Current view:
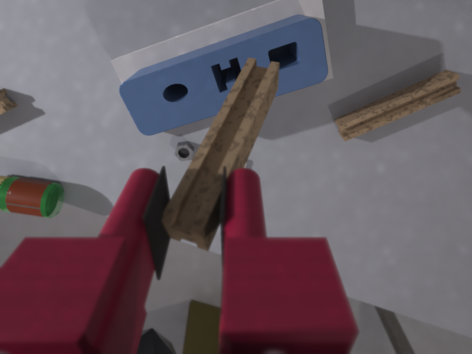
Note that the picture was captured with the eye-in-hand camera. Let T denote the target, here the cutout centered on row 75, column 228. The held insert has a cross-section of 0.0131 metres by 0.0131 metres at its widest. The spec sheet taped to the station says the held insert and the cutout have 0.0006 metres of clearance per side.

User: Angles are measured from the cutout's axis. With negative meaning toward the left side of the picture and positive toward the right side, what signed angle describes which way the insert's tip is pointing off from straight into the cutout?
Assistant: +21°
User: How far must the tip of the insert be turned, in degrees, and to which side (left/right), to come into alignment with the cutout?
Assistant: 21 degrees, left
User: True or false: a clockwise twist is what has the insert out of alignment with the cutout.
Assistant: True
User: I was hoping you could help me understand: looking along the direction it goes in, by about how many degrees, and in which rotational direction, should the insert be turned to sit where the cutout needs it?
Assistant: 18° counterclockwise
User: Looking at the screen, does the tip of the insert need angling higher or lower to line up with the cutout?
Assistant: Lower
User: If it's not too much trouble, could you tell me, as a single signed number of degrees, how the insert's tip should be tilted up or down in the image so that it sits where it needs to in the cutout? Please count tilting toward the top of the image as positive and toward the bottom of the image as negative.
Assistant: -25°
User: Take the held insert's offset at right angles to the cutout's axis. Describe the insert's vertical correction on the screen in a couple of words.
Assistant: Move it down
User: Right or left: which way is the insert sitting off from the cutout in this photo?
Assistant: right
